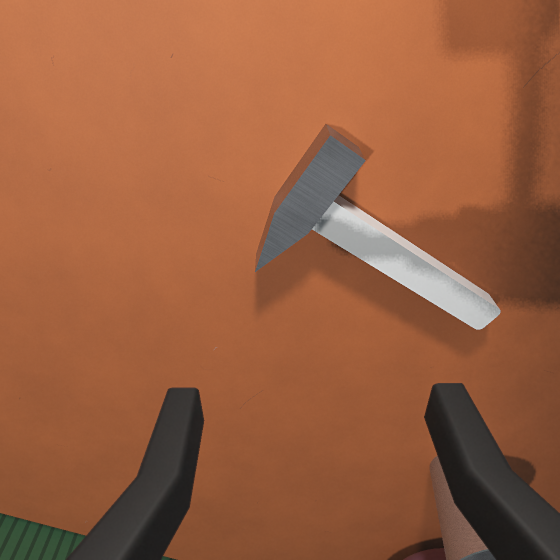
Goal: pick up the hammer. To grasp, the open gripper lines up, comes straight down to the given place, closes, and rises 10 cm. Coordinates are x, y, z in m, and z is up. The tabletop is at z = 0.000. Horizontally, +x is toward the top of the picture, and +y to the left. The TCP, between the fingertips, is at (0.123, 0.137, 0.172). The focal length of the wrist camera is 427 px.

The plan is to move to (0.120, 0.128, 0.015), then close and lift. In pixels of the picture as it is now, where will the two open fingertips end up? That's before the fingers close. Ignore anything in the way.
(253, 206) and (366, 204)

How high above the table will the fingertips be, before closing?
0.015 m

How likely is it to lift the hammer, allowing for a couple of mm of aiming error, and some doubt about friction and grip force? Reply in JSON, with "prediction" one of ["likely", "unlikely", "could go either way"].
{"prediction": "likely"}

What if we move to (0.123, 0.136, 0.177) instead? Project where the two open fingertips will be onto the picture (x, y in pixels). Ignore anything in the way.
(203, 419) and (436, 415)

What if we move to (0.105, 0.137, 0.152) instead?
(214, 396) and (402, 393)
